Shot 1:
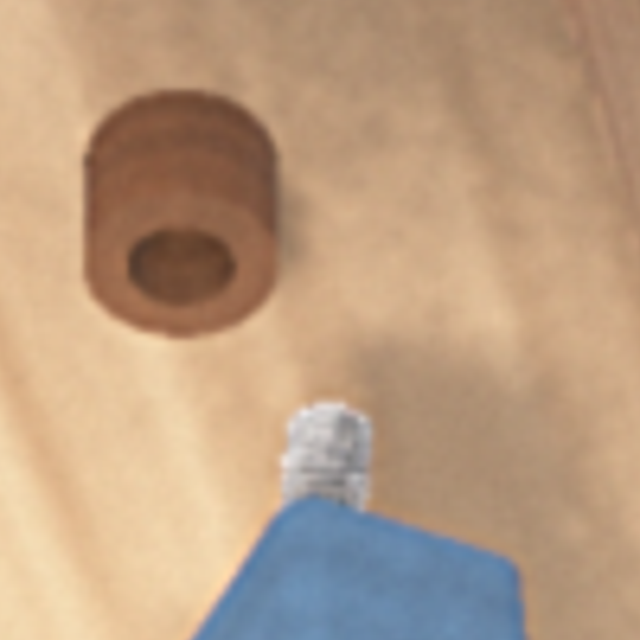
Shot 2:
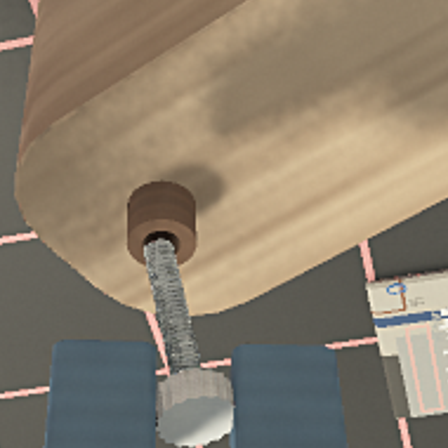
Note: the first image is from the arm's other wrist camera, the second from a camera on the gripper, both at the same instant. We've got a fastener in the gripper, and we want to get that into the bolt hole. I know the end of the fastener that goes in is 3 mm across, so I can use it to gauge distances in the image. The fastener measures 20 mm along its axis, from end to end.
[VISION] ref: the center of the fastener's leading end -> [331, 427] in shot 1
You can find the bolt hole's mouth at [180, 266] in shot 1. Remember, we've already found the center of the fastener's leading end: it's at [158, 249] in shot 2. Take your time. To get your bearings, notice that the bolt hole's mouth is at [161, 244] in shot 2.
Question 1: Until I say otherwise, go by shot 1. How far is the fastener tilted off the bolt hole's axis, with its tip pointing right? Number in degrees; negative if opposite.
7

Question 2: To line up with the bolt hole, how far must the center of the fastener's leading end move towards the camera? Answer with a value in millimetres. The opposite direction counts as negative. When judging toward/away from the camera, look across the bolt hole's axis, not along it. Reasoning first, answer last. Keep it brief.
Shot 1: tip at [331, 427], bolt hole at [180, 266]
Shot 2: tip at [158, 249], bolt hole at [161, 244]
Let g be the gap along the axis, d the offset away from shot 1's camera, and s the offset to the right in shot 1
s ≈ 5.2 mm
In shot 1 it looks 5.5 mm out along the axis: 0.68 g + 0.73 d - 0.02 s = 5.5
In shot 2 it looks 0.5 mm out along the axis: 0.71 g - 0.29 d - 0.64 s = 0.5
Solving: g = 6.2 mm, d = 1.9 mm
Answer: 1.9
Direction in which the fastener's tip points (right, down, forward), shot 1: [0.14, -0.72, 0.68]
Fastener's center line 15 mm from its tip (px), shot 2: [187, 377]
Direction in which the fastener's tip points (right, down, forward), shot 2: [-0.15, -0.64, 0.75]
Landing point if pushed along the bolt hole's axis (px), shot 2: [158, 204]
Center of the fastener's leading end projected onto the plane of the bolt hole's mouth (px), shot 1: [325, 305]
